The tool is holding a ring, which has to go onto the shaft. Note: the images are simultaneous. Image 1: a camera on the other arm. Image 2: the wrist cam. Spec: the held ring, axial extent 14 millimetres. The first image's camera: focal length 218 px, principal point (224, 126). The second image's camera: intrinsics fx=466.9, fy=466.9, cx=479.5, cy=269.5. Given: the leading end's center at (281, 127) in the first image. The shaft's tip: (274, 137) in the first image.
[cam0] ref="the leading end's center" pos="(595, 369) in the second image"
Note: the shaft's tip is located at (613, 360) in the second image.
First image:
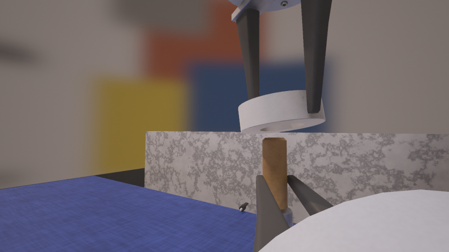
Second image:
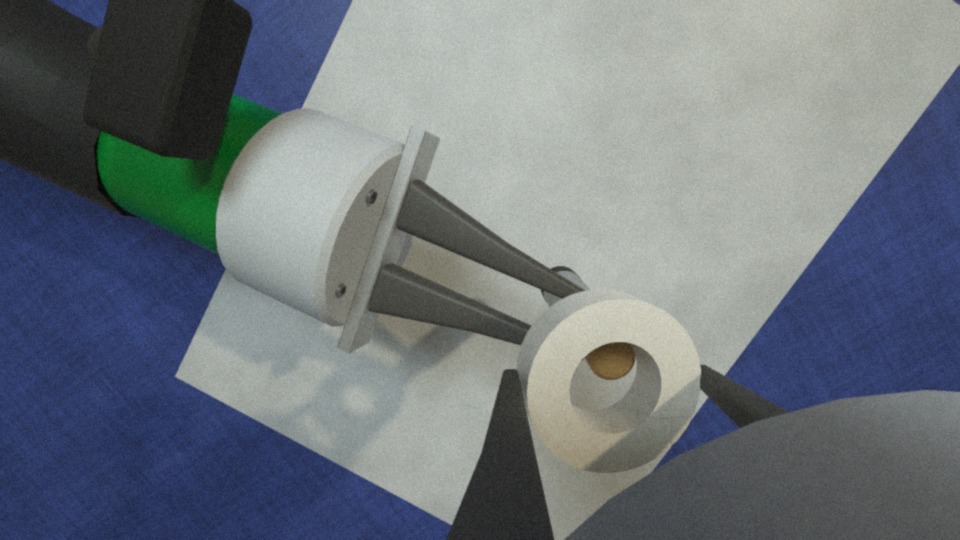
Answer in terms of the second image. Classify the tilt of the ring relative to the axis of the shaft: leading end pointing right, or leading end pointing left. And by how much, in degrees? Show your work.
Leading end at (595, 369)
10 mm back along its center line: (609, 382)
If it were straight, that would be at (605, 384)
The difference has a component of 4.5 px right
At about 3.77 px/mm, that's 4.5 / 3.77 = 1.2 mm
Its rear end leans asin(1.2 / 10) = 7° that way, so its leading end points left
Final answer: left, 7 deg
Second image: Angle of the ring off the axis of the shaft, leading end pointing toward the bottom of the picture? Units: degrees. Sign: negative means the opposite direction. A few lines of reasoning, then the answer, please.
Leading end at (595, 369)
10 mm back along its center line: (609, 382)
If it were straight, that would be at (605, 384)
The difference has a component of 2.5 px toward the top of the picture
At about 3.51 px/mm, that's 2.5 / 3.51 = 0.7 mm
Its rear end leans asin(0.7 / 10) = 4° that way, so its leading end points toward the bottom of the picture
Final answer: +4
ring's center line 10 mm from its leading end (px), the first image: (278, 110)
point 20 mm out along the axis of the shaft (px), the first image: (273, 104)
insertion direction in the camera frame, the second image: [-0.01, -0.21, 0.98]
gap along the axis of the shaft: 5.7 mm
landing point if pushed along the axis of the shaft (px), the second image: (590, 361)
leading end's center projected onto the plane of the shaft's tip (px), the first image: (281, 137)
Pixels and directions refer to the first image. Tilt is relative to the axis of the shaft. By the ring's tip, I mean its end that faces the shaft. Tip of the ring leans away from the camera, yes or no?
No
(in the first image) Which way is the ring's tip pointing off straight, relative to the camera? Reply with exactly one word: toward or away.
toward
